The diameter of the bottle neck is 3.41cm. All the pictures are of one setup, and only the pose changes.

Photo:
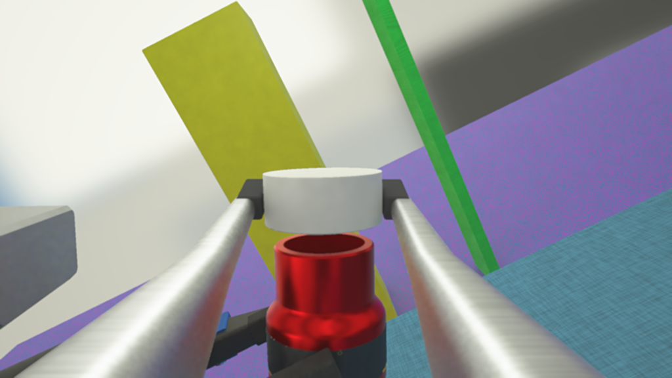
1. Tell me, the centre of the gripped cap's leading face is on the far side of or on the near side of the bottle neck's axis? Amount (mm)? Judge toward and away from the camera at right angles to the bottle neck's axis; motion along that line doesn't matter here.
Far side, 0.1 mm

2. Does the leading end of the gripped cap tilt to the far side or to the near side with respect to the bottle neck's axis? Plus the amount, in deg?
0°

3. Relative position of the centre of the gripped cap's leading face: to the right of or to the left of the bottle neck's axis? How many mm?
Right, 0.1 mm

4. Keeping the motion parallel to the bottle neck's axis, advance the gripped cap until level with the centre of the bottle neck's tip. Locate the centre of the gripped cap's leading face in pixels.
(324, 242)

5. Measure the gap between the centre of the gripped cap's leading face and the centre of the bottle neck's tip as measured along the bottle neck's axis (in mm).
7.3 mm

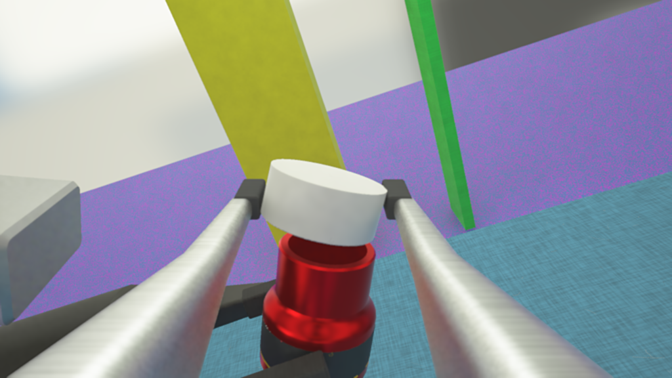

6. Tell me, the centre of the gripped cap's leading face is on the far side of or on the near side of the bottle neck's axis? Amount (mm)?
Near side, 0.4 mm

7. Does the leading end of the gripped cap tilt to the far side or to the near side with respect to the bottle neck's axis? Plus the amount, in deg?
Near side, 6°

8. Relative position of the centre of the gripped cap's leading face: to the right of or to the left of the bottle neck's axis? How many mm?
Left, 4.3 mm

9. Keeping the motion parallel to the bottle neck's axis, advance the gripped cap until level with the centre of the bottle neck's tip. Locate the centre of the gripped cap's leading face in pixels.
(315, 244)

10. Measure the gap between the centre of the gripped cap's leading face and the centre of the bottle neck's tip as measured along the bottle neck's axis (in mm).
8.2 mm

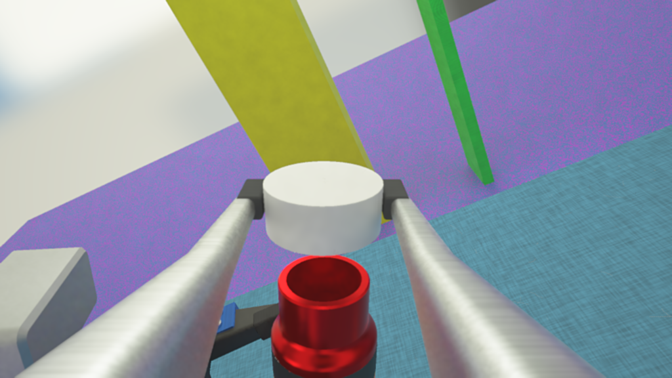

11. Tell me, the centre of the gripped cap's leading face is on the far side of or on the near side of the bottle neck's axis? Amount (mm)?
0.0 mm

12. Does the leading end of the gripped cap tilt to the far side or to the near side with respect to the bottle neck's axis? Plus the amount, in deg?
0°

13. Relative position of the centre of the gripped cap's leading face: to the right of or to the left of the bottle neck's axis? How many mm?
0.0 mm

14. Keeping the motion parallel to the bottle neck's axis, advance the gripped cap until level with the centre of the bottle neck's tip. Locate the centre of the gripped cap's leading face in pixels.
(324, 277)

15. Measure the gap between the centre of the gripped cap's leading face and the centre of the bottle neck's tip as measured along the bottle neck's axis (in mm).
21.5 mm

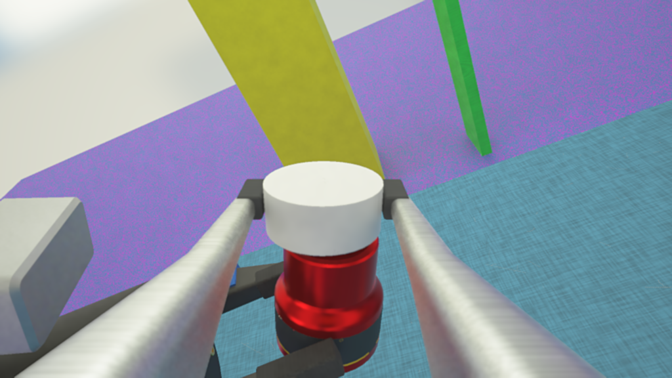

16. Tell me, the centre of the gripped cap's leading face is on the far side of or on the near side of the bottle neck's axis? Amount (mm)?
Near side, 0.4 mm

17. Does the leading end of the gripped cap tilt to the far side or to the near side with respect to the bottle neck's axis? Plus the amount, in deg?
Near side, 4°

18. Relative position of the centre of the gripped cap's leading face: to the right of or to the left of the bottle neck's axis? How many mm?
Left, 2.7 mm

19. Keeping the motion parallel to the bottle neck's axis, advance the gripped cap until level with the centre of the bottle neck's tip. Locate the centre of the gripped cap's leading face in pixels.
(323, 236)

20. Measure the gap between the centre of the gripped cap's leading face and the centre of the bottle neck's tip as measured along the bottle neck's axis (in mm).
4.5 mm

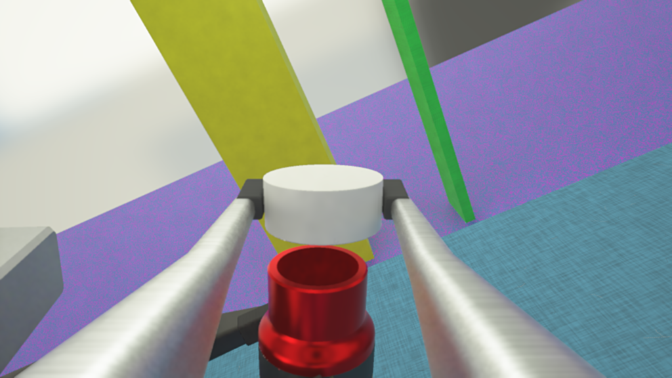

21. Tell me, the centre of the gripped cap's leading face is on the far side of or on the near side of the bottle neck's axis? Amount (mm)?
Far side, 5.3 mm

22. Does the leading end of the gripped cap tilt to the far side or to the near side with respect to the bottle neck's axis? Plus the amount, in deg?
Near side, 3°

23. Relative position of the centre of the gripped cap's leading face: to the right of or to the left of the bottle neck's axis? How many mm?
Right, 1.7 mm

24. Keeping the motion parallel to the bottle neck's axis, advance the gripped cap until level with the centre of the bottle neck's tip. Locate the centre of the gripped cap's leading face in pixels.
(323, 257)

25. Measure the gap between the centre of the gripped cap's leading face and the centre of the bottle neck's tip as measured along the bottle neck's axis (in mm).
12.8 mm

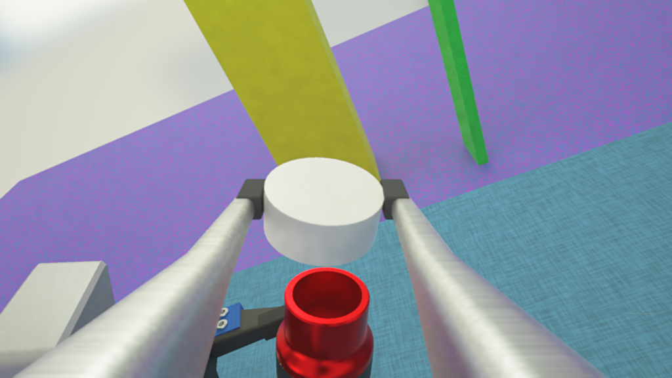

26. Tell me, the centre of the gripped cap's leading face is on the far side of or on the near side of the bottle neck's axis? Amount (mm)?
Near side, 3.0 mm

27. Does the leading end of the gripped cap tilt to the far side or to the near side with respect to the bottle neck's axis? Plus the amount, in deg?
Far side, 7°

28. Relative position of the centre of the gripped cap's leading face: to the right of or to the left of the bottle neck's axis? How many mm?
Left, 3.6 mm

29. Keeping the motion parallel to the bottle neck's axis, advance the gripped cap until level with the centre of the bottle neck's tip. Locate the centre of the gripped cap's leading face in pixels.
(317, 297)

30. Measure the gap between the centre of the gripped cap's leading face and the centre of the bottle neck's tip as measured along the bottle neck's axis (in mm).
32.6 mm

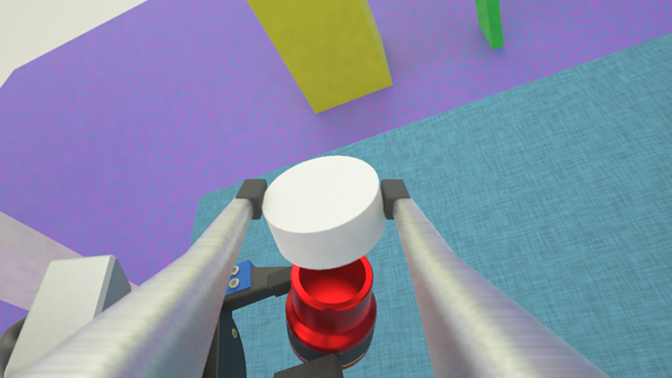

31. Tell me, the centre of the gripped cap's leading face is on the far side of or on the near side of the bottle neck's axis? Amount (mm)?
Near side, 1.9 mm

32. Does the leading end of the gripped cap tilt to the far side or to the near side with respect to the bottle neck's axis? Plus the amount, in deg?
Near side, 5°

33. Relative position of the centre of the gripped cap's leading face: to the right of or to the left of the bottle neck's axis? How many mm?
Left, 1.2 mm

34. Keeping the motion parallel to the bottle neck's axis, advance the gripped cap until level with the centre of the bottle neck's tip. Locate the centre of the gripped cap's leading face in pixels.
(329, 276)

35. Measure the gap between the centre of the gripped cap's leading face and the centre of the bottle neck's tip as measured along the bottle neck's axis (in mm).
30.7 mm

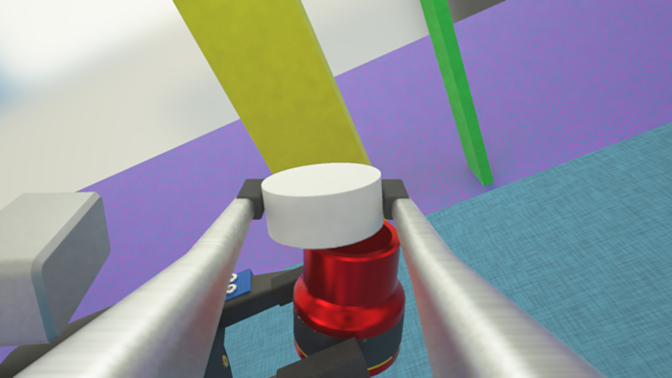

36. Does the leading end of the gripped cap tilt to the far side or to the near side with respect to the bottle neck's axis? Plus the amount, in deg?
Near side, 6°

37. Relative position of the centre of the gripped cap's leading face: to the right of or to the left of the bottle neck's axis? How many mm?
Left, 9.1 mm

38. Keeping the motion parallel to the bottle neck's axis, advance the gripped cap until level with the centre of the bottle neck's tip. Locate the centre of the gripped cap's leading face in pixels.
(325, 232)

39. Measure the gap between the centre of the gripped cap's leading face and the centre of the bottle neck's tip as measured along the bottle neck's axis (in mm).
3.1 mm
